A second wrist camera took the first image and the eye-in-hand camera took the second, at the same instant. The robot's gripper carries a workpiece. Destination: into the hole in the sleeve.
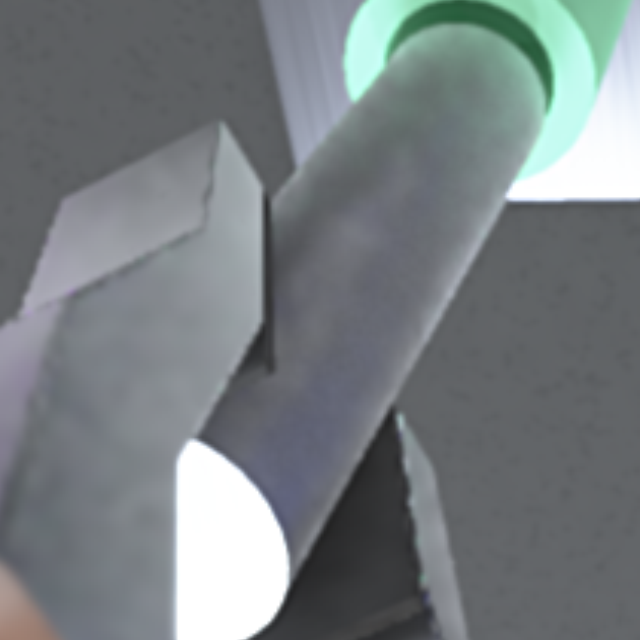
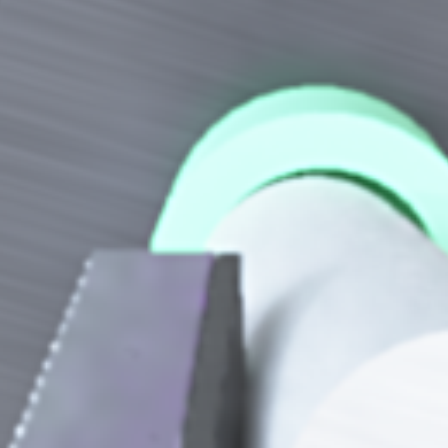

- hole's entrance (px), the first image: (467,78)
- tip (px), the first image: (462,103)
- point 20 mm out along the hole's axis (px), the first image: (435,141)
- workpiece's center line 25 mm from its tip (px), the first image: (412,175)
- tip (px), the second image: (311,295)
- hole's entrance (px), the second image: (323,287)
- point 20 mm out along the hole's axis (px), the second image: (327,315)
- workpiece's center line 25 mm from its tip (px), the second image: (336,331)
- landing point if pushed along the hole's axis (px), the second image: (311,287)
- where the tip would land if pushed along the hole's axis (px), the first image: (471,85)

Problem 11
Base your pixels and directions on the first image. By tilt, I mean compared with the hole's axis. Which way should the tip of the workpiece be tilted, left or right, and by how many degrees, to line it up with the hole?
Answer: Left, 4 degrees

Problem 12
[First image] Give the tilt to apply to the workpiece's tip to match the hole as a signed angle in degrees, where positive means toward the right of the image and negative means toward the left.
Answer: -4°

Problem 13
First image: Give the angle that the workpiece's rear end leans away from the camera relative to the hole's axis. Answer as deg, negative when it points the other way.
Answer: -3

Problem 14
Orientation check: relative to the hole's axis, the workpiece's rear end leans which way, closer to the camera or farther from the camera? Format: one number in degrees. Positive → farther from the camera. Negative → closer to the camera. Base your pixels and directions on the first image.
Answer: -3

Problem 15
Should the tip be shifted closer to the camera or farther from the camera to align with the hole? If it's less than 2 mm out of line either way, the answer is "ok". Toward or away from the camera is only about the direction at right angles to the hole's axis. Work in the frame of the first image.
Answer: ok
